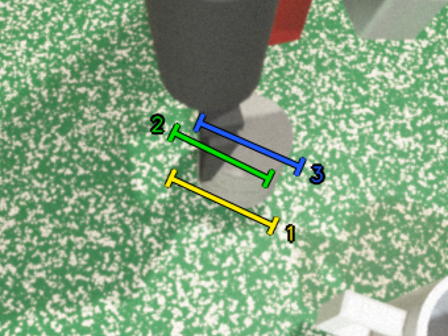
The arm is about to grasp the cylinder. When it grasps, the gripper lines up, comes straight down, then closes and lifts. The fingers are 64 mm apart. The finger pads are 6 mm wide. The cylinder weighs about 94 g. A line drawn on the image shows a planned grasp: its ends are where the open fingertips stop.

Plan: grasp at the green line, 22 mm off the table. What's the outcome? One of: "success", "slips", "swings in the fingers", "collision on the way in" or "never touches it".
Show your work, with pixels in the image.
Open fingertips: (173, 132) and (268, 178)
Way in: a finger hits the cylinder at (278, 164).
Answer: collision on the way in
